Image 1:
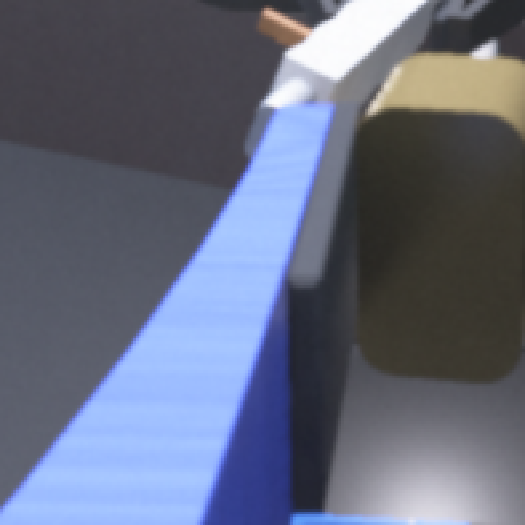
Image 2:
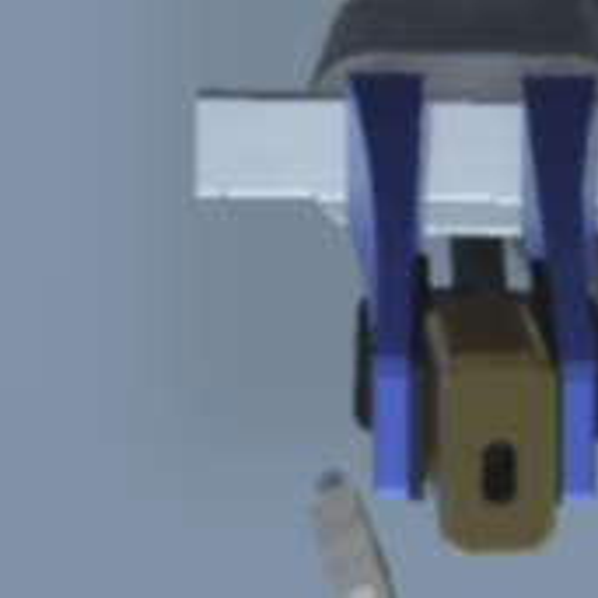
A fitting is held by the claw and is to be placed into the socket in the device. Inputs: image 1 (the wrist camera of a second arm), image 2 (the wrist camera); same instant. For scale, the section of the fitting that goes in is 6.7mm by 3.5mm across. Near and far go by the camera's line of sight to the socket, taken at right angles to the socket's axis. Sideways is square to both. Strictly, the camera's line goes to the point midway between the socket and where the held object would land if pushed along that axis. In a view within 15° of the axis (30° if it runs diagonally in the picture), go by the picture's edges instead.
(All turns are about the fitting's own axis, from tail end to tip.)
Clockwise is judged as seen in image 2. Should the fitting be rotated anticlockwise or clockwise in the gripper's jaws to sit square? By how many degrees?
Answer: clockwise, 22.1°
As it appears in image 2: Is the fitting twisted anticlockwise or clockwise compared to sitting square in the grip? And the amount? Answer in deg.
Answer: anticlockwise, 22.1°
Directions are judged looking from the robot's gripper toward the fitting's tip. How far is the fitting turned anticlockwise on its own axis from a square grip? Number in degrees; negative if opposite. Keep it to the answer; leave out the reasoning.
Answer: 22.1
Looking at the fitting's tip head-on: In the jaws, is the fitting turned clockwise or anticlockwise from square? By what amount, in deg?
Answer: clockwise, 22.1°
